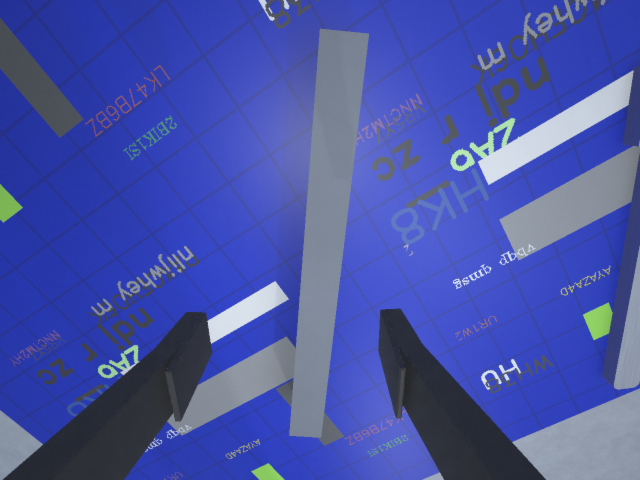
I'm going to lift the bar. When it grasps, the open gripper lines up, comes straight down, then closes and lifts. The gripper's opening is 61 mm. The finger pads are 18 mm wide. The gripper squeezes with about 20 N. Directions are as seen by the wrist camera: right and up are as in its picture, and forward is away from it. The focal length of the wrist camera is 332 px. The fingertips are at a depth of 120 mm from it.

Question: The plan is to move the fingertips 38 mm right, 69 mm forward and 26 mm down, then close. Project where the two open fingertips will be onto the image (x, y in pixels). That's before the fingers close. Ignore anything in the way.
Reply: [316, 344] and [423, 342]

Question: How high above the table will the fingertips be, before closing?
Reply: 17 mm

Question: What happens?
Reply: A finger hits the bar on the way in.

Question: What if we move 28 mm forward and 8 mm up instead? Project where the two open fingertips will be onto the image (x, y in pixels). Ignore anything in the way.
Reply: [230, 296] and [367, 294]

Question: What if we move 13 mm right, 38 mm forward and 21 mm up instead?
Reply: [264, 266] and [392, 264]

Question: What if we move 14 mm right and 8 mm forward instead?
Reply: [253, 327] and [412, 324]

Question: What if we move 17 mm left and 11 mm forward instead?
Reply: [174, 325] and [329, 322]

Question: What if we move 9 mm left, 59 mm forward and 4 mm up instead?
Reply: [228, 294] and [342, 292]

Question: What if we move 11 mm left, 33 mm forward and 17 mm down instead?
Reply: [210, 348] and [342, 346]
